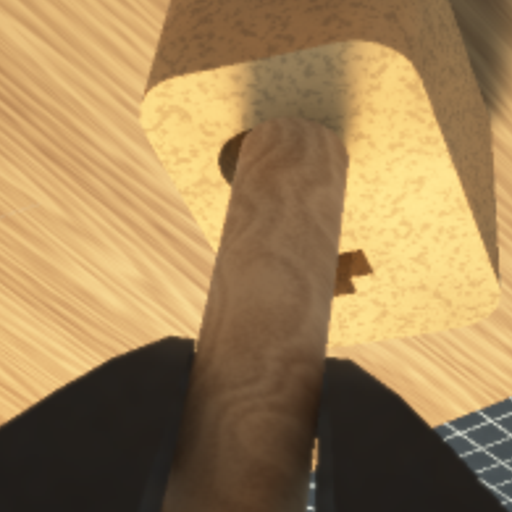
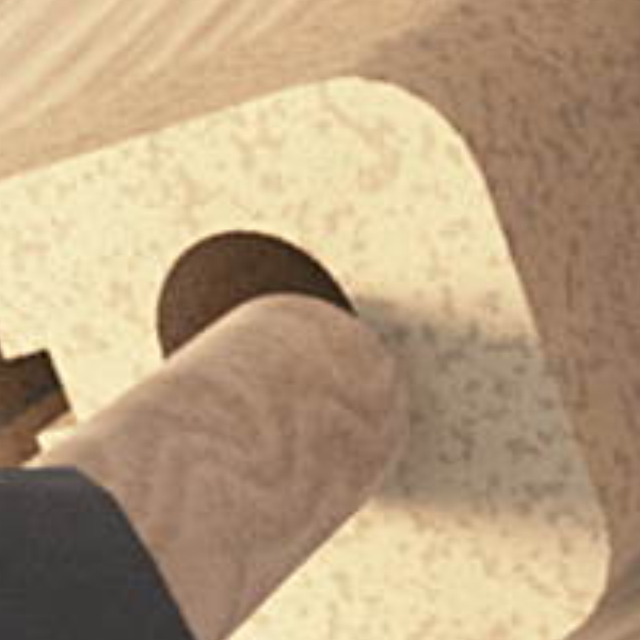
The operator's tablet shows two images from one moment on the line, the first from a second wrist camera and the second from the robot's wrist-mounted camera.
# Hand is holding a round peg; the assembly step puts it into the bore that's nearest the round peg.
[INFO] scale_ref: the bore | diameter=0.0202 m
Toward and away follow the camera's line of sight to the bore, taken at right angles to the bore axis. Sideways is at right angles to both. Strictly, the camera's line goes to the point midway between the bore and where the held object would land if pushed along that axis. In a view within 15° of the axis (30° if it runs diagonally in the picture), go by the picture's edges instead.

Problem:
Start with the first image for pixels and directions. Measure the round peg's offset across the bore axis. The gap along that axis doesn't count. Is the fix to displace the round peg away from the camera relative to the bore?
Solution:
Yes

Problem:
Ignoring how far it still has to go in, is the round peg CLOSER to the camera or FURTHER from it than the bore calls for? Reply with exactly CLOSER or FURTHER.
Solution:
CLOSER

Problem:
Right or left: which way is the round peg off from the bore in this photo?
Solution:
It's off to the right.

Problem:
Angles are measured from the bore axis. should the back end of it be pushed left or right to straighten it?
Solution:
right
